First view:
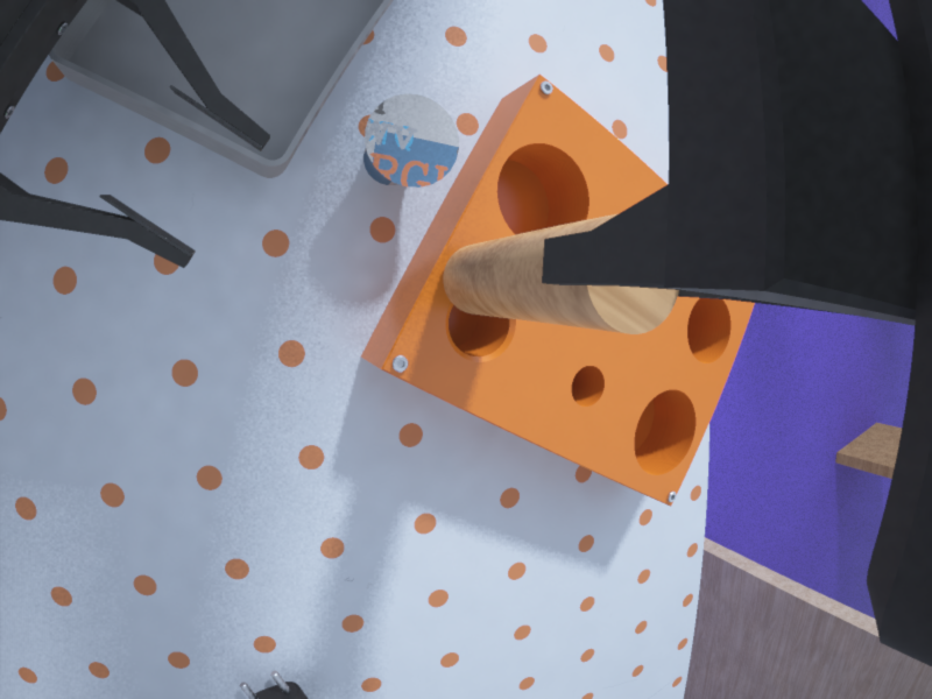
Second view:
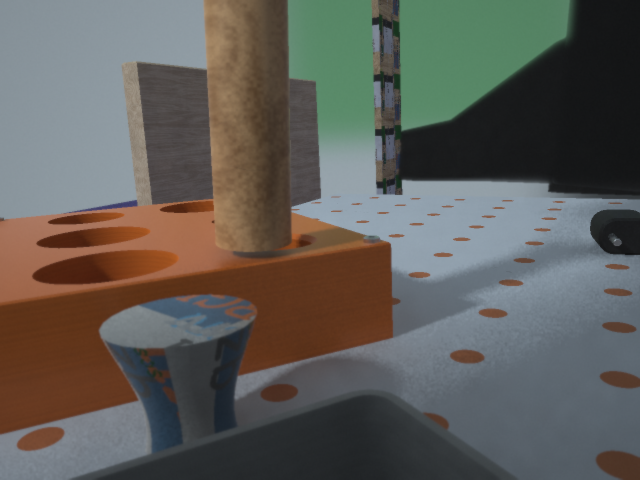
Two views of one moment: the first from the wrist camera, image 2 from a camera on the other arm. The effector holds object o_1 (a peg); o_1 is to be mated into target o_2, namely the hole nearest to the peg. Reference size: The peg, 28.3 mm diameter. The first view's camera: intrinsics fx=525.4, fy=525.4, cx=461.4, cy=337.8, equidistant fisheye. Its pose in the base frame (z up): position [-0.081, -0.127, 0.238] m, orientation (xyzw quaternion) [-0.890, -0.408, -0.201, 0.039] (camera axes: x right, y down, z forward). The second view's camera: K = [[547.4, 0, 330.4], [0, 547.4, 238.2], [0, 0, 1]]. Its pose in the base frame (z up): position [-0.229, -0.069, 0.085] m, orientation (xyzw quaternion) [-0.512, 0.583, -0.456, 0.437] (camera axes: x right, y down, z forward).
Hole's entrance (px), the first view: [481, 323]
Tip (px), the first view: [476, 279]
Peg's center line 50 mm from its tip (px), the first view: [532, 276]
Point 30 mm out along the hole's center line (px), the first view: [516, 329]
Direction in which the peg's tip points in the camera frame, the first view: [-0.33, -0.09, 0.94]
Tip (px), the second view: [254, 241]
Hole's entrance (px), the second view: [277, 241]
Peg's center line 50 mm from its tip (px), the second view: [249, 104]
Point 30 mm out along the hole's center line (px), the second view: [272, 167]
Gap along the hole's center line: 4 mm
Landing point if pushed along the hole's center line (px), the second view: [254, 252]
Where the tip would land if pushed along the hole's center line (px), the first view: [472, 279]

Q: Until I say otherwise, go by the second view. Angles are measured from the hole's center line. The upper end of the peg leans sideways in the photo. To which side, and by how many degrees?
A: Right, 2°

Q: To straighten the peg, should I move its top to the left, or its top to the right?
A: Top to the left

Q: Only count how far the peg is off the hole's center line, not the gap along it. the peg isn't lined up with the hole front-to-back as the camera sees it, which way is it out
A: forward, toward the camera

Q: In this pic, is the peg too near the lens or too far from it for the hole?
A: Too near

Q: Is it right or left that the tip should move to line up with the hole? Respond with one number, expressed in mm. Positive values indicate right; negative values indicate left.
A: 9

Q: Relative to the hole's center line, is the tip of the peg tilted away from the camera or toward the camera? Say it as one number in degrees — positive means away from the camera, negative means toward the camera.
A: 3

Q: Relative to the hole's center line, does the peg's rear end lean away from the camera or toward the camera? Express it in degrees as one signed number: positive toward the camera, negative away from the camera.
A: 3
